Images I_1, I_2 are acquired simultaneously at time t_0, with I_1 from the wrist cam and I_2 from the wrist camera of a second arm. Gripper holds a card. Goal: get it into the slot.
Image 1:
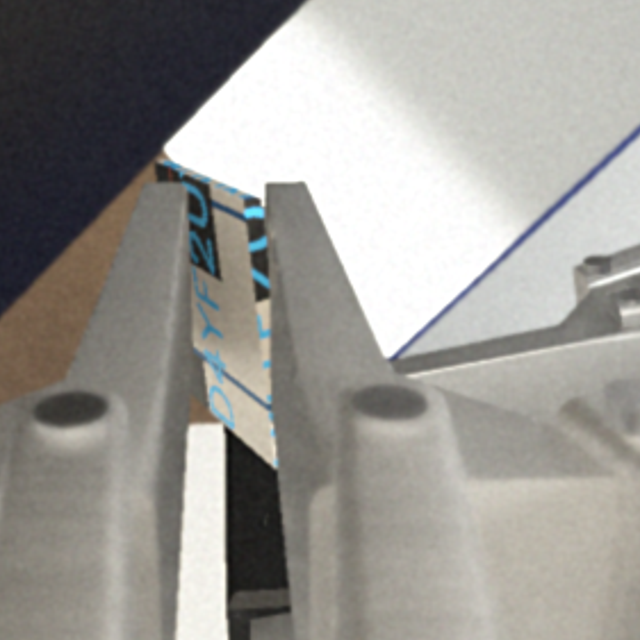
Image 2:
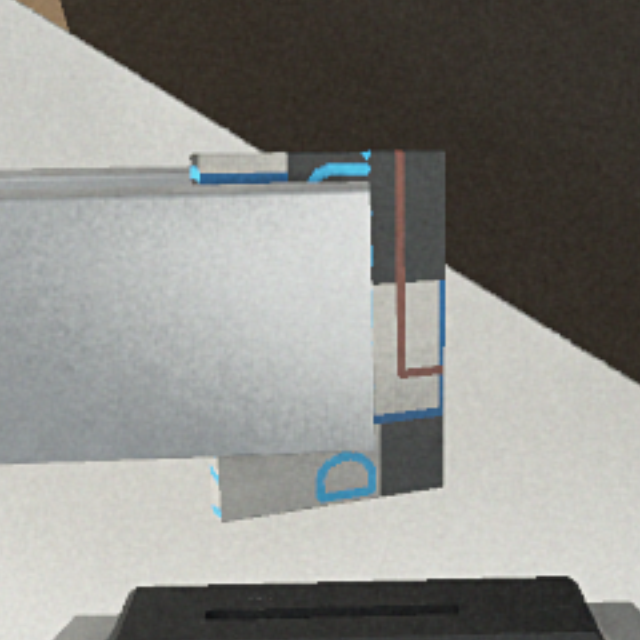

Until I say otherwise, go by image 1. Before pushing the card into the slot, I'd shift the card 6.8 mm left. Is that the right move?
Not yet. That move goes the wrong way. Swing the card's tail end 3° right, pivoting on its leading end. Twist it 27° clockwise, as seen from its tail end. Shift the card 6.8 mm right. Then guide it straight in.

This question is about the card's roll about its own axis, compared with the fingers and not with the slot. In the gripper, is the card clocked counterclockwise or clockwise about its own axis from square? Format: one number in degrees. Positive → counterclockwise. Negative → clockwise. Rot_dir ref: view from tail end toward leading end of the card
27

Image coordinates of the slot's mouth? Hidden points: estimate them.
(293, 484)

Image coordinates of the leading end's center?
(234, 425)

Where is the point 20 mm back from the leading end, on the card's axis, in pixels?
(215, 274)

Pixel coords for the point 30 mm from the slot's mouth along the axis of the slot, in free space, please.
(281, 260)

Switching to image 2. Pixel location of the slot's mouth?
(332, 612)

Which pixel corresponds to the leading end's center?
(332, 502)

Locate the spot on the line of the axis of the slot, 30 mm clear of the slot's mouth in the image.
(322, 290)

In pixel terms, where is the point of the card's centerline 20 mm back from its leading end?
(327, 292)

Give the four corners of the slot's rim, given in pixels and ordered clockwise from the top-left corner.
(206, 610), (459, 603), (461, 614), (203, 620)

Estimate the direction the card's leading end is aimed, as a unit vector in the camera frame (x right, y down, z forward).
[0.01, 0.94, 0.35]

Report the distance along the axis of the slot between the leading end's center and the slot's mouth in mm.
8.7 mm

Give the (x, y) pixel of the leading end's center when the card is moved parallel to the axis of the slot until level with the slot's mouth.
(335, 584)

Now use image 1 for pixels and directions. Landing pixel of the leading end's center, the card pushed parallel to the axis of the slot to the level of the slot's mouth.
(239, 486)

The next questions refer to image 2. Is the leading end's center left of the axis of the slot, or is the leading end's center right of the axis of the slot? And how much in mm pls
0.3 mm right
